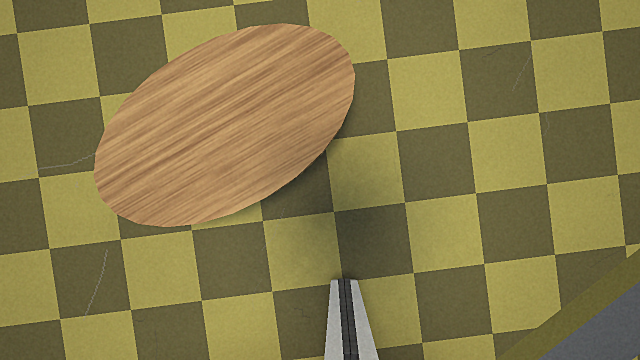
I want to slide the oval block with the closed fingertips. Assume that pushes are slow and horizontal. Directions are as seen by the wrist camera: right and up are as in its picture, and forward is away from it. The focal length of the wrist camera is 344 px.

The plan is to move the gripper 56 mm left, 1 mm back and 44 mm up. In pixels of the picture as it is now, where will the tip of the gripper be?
(206, 179)

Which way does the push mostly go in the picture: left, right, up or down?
left

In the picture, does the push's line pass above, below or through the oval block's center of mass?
Below it

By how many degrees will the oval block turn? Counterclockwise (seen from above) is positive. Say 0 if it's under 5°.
-23
